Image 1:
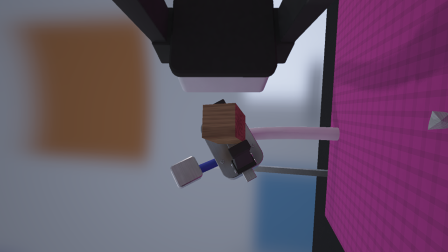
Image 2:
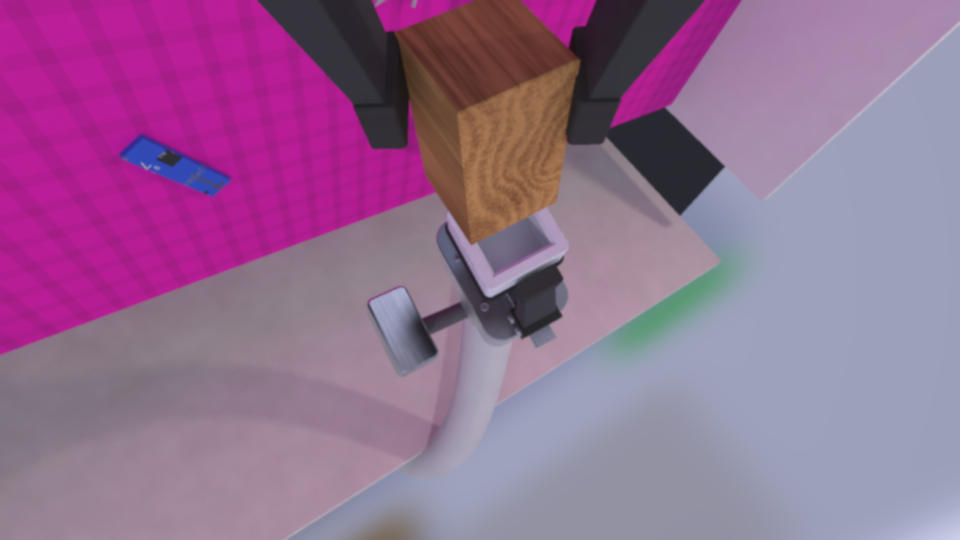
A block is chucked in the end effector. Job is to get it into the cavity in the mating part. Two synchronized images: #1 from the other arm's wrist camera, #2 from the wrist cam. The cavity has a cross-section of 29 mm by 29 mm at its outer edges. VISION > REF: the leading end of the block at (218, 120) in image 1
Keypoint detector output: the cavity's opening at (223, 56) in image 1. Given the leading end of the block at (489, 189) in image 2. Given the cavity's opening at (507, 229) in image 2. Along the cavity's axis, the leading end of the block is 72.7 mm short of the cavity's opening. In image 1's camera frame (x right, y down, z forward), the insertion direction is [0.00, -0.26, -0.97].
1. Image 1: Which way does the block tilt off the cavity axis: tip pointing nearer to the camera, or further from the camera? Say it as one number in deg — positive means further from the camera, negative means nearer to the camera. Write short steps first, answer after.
Tip at (218, 120)
30 mm back along its center line: (227, 126)
If it were straight, that would be at (219, 129)
The difference has a component of 2.1 px further from the camera
At about 1.02 px/mm, that's 2.1 / 1.02 = 2.1 mm
Its rear end leans asin(2.1 / 30) = 4° that way, so its tip points nearer to the camera
=> -4
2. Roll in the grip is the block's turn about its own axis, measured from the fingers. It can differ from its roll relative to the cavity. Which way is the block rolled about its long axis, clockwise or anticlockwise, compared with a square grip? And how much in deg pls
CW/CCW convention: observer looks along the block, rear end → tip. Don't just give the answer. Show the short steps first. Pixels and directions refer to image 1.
Across its tip, its midline runs from (218, 137) to (218, 103)
Square in the fingers, that would run from (226, 135) to (210, 106)
So it's rolled about 29° anticlockwise
=> Anticlockwise, 29°
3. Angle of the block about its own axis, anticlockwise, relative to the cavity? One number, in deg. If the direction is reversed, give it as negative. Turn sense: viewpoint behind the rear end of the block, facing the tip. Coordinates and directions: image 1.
+1
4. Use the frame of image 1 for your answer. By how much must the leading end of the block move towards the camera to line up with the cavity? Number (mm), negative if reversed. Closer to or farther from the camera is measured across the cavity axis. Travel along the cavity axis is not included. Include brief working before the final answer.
Image 1: tip at (218, 120), cavity at (223, 56)
Image 2: tip at (489, 189), cavity at (507, 229)
Let g be the gap along the axis, d the offset away from image 1's camera, and s the offset to the right in image 1
s ≈ -4.4 mm
In image 1 it looks 50.6 mm out along the axis: 0.53 g - 0.85 d - 0.03 s = 50.6
In image 2 it looks 10.4 mm out along the axis: 0.3 g + 0.61 d + 0.73 s = 10.4
Solving: g = 73.2 mm, d = -13.7 mm
=> -13.7
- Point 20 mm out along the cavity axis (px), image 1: (223, 74)
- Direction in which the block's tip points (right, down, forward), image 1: [-0.26, -0.17, -0.95]
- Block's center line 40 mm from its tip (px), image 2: (485, 81)
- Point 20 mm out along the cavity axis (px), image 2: (510, 215)
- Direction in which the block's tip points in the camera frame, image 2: [0.04, 0.46, 0.89]
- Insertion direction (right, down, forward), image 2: [-0.01, 0.21, 0.98]
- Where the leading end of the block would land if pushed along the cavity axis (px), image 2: (483, 251)
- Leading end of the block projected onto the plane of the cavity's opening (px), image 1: (215, 80)
